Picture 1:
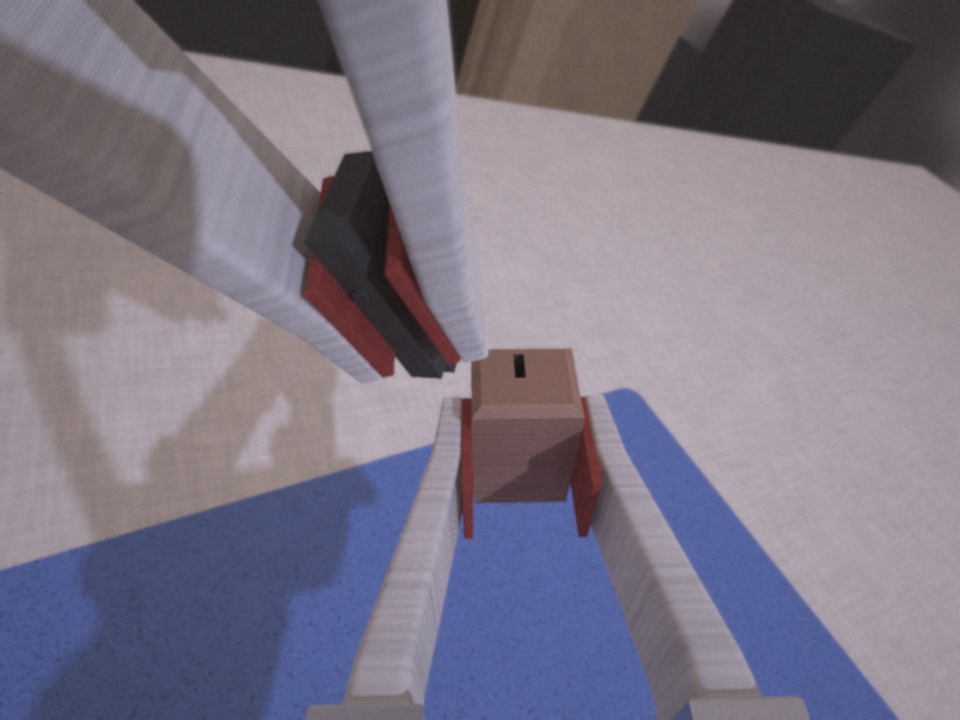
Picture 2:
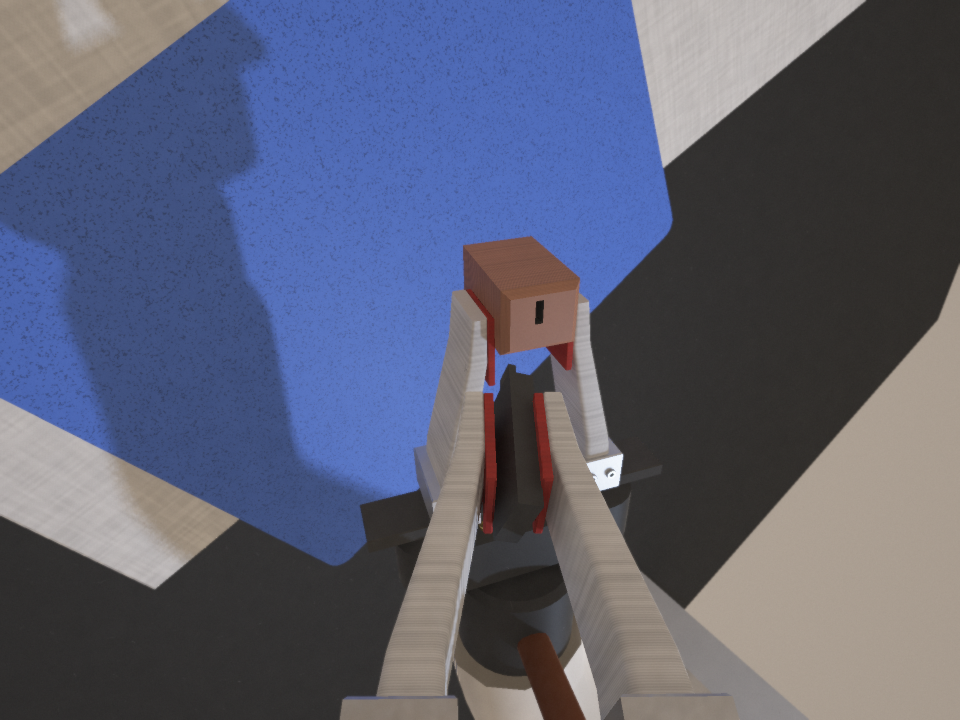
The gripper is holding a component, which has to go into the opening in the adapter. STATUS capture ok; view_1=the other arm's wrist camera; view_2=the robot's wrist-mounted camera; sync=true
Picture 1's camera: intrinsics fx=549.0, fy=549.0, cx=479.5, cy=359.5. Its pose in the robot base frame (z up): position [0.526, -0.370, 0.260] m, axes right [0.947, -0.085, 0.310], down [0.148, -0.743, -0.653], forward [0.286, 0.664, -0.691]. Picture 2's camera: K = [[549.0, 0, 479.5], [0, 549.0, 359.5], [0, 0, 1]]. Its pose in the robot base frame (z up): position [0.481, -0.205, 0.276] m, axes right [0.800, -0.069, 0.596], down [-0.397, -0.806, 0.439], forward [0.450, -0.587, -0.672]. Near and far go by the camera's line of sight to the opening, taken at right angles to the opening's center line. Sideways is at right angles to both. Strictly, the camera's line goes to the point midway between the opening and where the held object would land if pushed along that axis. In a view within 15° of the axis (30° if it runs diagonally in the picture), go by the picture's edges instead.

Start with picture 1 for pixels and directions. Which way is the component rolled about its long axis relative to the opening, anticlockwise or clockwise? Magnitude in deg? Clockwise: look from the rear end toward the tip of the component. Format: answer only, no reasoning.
16 deg clockwise
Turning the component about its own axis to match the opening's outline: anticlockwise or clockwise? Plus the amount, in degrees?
16 deg anticlockwise
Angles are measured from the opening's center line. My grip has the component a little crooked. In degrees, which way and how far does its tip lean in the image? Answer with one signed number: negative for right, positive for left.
-17°
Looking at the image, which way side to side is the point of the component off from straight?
Right
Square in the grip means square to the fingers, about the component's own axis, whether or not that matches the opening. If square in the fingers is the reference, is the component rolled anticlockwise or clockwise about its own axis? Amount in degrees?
16 deg clockwise
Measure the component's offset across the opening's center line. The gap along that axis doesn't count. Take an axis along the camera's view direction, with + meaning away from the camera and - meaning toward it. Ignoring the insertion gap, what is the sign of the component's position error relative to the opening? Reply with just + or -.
-
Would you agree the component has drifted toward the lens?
Yes
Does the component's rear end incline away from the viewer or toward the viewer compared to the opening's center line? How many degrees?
13 deg toward
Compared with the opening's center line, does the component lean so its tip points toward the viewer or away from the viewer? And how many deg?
13 deg away
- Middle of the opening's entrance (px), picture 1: (519, 365)
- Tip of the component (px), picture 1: (453, 357)
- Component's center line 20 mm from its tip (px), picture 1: (414, 300)
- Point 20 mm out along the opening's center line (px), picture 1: (524, 299)
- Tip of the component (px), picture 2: (507, 372)
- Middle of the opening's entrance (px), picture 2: (539, 312)
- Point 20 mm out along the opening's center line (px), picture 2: (570, 347)
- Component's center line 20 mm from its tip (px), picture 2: (511, 431)
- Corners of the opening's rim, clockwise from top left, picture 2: (536, 301), (544, 299), (542, 323), (534, 324)
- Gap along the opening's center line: 12.8 mm
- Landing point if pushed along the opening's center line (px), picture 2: (491, 349)
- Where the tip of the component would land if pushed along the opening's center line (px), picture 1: (456, 398)
